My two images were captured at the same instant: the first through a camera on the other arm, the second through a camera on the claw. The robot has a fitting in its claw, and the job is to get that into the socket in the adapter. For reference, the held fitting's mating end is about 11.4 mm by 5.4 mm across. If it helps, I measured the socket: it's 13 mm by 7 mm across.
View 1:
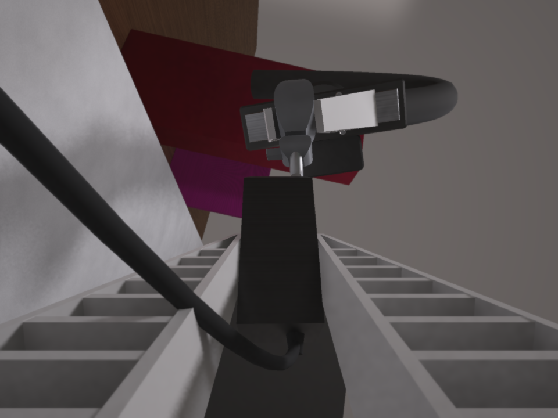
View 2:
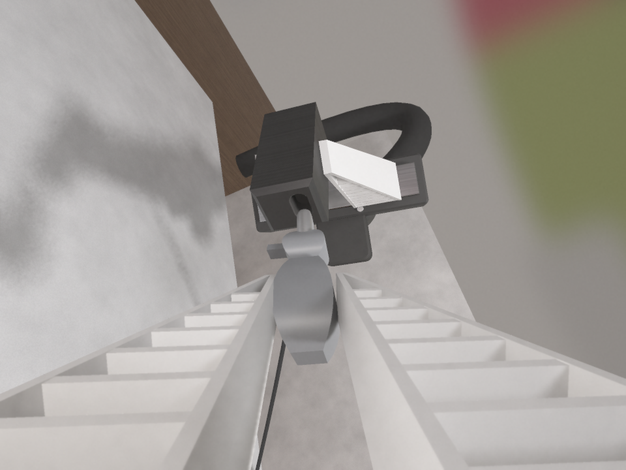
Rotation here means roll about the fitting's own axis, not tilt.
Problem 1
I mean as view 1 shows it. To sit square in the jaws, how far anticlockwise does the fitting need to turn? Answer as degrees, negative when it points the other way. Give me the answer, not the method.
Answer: 8
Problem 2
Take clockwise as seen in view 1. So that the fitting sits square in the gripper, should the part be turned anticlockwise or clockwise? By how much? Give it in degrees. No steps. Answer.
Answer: 8 degrees anticlockwise
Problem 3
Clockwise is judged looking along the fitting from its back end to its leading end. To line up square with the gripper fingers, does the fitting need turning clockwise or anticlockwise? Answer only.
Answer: clockwise
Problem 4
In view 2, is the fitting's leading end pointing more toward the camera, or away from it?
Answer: away
